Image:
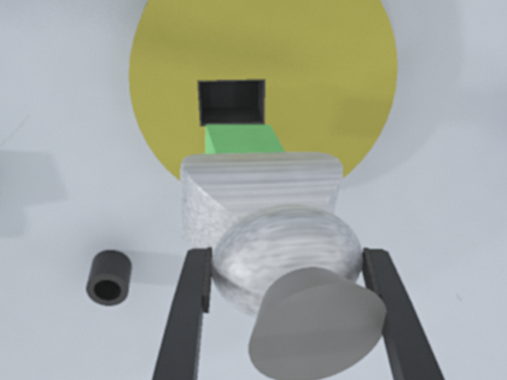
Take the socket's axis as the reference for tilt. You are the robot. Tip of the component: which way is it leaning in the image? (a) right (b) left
b
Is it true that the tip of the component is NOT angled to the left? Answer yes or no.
no
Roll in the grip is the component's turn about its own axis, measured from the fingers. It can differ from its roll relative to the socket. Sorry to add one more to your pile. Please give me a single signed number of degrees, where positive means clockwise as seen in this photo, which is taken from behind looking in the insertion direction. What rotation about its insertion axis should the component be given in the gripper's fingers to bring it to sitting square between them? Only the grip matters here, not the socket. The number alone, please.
-5
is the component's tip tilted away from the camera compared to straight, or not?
no
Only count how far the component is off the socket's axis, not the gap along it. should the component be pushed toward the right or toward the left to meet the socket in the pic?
toward the right
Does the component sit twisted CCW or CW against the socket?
It sits twisted 5° CW.
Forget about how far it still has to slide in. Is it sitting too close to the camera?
No
